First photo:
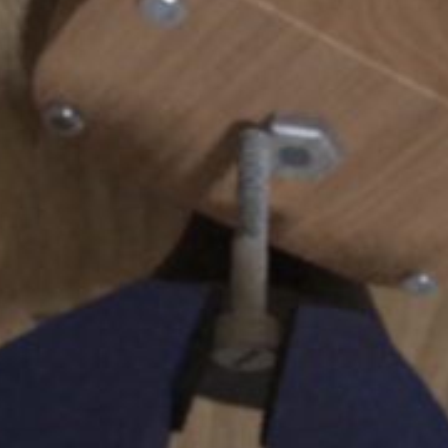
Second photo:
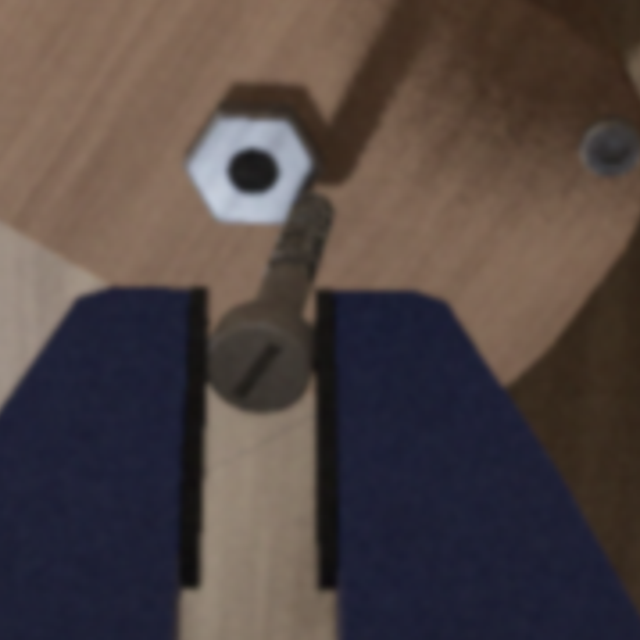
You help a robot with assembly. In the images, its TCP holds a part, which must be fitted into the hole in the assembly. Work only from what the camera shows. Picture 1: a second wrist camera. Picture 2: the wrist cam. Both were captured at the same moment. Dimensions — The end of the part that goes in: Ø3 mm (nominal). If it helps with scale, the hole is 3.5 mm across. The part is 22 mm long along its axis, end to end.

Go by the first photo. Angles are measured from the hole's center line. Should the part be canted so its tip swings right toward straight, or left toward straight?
Right
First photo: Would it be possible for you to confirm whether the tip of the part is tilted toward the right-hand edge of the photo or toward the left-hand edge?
It is tilted toward the left-hand edge.
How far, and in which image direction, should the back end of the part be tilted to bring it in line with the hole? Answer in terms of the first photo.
6° to the left
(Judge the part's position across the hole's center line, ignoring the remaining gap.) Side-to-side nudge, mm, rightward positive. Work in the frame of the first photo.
4.0 mm
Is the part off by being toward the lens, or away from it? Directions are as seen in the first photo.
Toward the lens, 2.3 mm.
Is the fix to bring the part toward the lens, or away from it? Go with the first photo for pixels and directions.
Away from the lens, 2.3 mm.
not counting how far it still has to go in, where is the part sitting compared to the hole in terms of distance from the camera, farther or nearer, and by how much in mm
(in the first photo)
nearer, 2.3 mm
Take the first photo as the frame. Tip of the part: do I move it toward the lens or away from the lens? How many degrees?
Away from the lens, 2°
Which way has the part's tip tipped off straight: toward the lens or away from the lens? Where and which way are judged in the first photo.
Toward the lens, by 2°.
